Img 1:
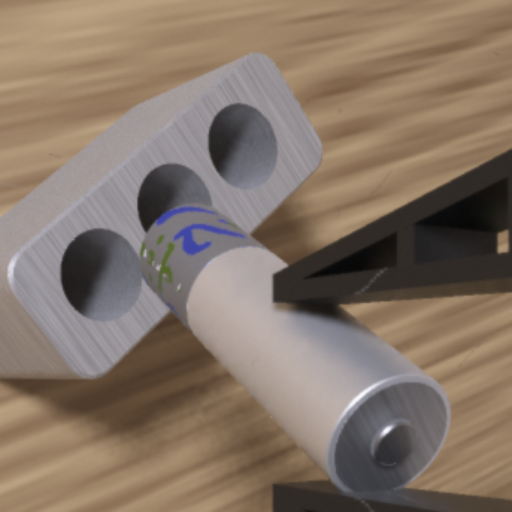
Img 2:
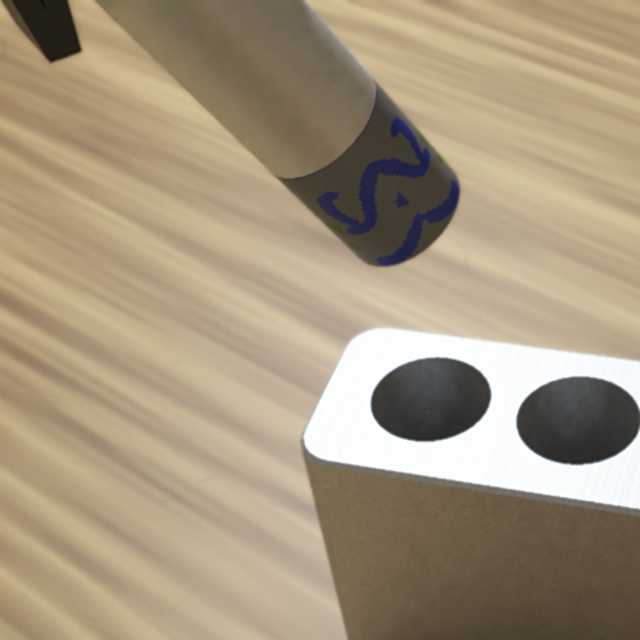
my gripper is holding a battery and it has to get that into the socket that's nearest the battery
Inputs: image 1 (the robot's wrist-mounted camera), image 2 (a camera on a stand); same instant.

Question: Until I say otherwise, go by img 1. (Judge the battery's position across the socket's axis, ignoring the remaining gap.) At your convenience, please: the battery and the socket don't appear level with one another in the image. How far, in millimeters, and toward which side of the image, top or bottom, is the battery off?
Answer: Toward the top, 1.4 mm
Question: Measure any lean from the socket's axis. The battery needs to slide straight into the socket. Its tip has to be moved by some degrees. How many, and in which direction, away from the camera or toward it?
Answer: 12 degrees, toward the camera.
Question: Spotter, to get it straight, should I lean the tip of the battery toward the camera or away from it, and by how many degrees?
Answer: Toward the camera, 12°
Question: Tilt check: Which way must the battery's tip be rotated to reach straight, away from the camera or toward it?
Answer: The tip must be rotated 12° toward the camera.
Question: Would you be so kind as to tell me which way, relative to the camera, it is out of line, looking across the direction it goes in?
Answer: Toward the camera
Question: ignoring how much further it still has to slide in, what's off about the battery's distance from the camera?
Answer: it's too close
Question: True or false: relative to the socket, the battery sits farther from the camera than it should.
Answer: False
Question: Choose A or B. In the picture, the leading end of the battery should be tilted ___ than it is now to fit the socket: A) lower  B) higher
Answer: A
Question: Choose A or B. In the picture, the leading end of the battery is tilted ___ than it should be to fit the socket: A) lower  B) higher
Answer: B
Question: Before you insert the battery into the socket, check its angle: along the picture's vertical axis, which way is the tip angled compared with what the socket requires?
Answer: Up
